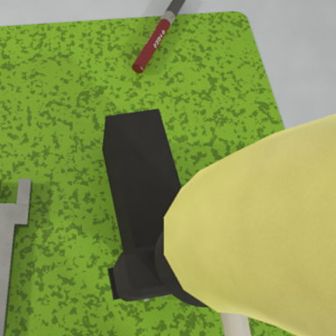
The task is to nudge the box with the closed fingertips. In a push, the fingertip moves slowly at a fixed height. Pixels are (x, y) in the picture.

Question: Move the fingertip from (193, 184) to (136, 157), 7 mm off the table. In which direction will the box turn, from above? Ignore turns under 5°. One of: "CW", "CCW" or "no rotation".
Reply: CCW
